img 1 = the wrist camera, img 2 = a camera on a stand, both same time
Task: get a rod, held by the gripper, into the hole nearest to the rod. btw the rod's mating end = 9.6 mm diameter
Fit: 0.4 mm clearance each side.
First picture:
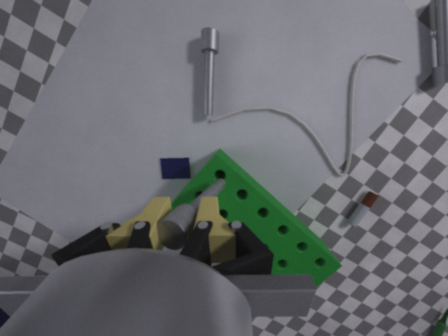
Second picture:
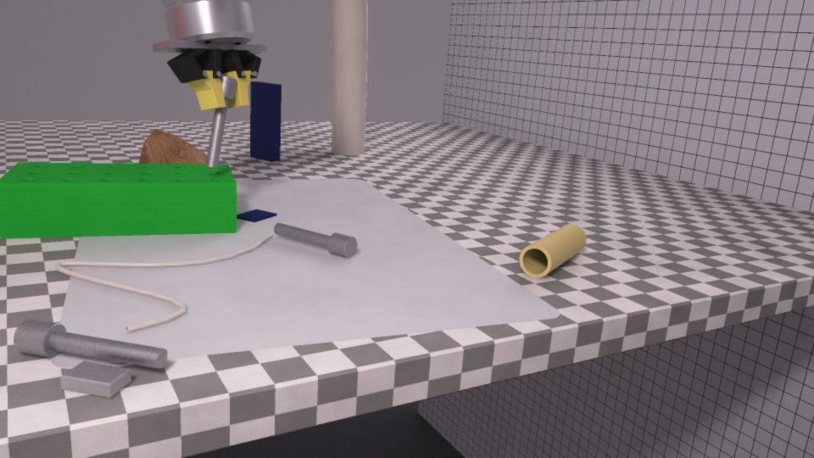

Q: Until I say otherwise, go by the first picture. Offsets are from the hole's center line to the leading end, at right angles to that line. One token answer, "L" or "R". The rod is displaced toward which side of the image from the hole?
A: R
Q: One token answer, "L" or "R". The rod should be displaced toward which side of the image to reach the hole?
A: L
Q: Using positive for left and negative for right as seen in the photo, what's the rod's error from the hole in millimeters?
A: -1.9 mm
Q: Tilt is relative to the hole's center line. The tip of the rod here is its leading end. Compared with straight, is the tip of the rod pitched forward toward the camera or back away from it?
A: The tip is pitched forward toward the camera.
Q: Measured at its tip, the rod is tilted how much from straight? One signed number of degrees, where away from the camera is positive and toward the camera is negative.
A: -5°
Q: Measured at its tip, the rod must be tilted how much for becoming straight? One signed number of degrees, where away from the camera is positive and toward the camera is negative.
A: +5°
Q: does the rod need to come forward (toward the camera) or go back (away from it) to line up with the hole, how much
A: forward, 3.7 mm
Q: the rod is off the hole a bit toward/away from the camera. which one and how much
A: away, 3.7 mm
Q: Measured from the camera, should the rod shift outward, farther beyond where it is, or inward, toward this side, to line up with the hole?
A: Inward
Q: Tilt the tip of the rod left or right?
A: Left
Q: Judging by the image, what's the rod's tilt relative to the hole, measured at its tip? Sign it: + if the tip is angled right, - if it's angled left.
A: 14°
